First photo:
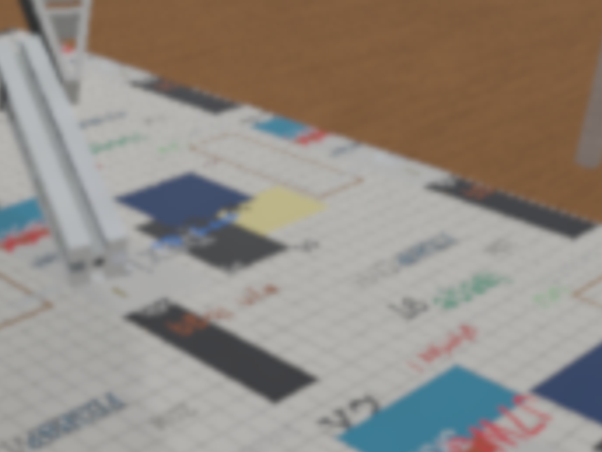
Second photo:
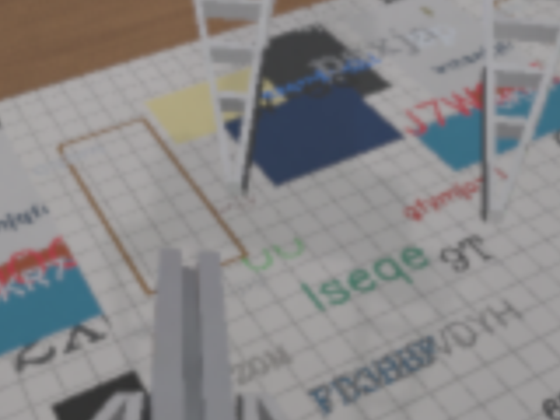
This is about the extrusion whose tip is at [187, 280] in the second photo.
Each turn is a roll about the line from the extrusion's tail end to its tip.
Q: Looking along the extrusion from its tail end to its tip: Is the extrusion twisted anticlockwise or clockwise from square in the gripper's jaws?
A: clockwise
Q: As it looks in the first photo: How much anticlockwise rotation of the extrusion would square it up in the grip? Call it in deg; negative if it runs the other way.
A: -5.9
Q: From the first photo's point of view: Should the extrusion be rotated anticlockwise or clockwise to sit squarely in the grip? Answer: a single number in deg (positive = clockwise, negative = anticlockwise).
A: 5.9
